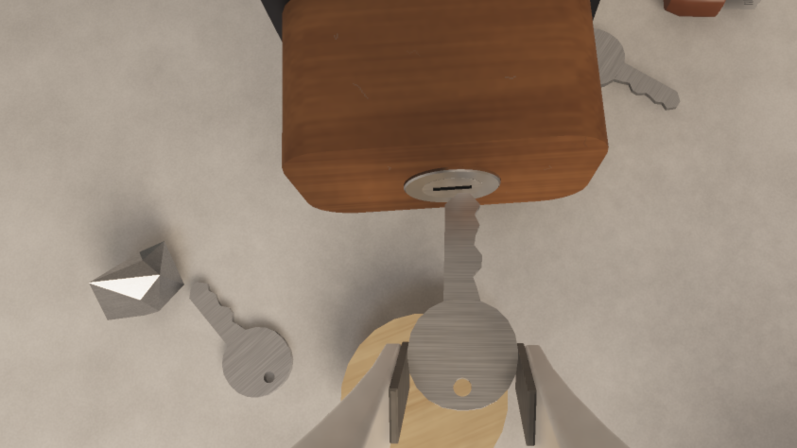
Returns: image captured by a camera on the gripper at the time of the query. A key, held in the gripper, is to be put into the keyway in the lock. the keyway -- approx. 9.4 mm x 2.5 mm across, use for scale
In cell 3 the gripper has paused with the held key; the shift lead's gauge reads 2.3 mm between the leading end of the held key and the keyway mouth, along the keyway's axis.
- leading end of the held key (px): (463, 194)
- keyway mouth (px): (452, 188)
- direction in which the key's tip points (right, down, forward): [0.02, -0.96, 0.29]
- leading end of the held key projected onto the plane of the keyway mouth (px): (463, 185)
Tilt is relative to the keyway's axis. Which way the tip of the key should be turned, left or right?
It should be turned to the left.
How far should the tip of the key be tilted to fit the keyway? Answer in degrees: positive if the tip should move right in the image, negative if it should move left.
-4°
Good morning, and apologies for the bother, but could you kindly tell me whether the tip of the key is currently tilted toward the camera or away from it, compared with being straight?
Away
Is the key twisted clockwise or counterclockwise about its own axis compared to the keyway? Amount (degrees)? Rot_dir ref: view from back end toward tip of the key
0°
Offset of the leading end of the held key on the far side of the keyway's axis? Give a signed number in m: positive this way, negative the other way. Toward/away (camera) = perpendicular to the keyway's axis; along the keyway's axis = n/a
-0.002
